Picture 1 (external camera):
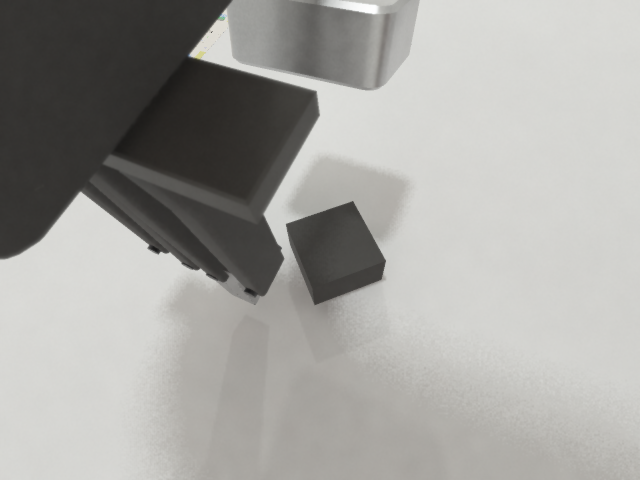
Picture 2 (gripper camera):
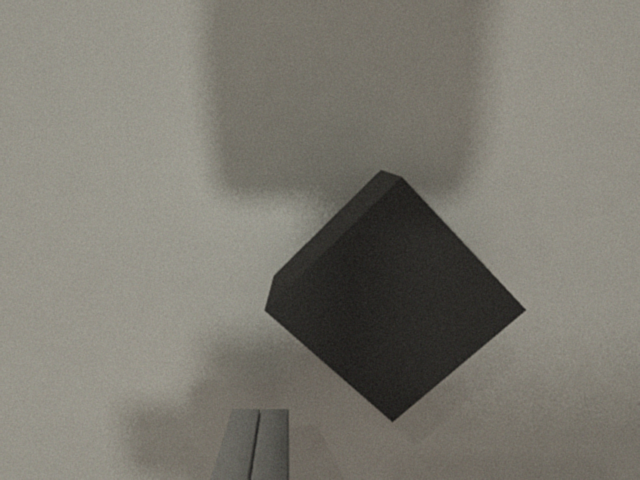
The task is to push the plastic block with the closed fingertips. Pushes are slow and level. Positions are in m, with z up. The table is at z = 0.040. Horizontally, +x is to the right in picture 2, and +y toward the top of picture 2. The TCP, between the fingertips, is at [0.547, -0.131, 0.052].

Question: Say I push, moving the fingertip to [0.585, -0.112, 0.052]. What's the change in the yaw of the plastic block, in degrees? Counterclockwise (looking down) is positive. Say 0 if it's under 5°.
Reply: 41

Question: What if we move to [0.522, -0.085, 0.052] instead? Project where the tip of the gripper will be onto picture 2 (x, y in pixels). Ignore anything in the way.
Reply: [131, 242]
